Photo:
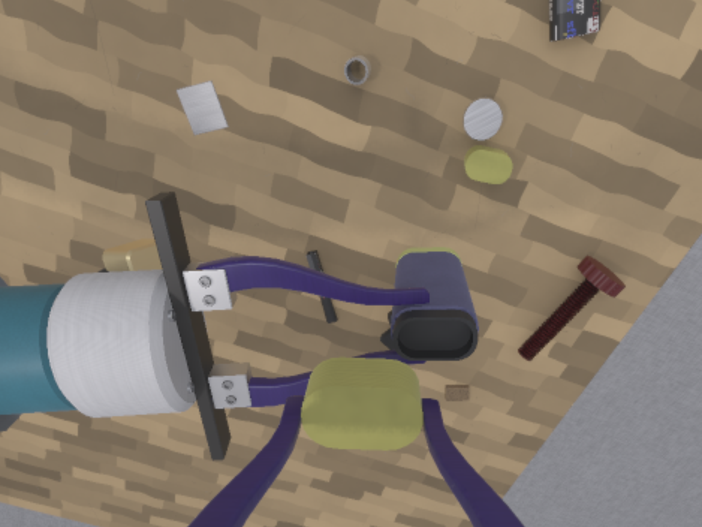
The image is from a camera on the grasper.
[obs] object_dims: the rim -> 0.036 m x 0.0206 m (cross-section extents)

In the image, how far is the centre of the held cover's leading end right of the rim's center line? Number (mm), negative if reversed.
-27.4

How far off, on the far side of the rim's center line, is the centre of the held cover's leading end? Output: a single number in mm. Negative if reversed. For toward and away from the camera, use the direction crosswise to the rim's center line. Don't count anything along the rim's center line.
+6.4

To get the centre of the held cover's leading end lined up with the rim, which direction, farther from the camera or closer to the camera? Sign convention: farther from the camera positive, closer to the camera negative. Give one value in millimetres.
-6.4

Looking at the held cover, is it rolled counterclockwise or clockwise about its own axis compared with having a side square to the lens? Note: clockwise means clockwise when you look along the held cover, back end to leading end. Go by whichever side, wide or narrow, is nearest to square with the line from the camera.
counterclockwise

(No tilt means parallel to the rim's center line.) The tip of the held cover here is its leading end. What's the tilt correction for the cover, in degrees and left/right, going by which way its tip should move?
3° right

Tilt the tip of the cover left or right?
Right

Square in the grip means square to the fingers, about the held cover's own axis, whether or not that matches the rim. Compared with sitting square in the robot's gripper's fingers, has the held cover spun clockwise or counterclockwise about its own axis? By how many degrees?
0°

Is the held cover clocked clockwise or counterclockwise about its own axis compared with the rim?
clockwise

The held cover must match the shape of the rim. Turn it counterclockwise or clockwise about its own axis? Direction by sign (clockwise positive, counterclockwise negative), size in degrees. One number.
-4

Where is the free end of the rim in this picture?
x=435, y=339

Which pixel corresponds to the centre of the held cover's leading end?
x=364, y=388

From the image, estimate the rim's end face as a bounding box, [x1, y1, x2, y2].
[392, 317, 478, 361]

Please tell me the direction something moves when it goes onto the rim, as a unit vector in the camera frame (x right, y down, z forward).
[0.05, -0.48, 0.88]

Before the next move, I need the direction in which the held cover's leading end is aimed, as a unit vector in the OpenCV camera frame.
[0.00, -0.48, 0.88]

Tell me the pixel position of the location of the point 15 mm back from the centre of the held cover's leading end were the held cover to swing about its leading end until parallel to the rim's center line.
x=360, y=411

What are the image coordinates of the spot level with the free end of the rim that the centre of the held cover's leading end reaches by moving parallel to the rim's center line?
x=370, y=350
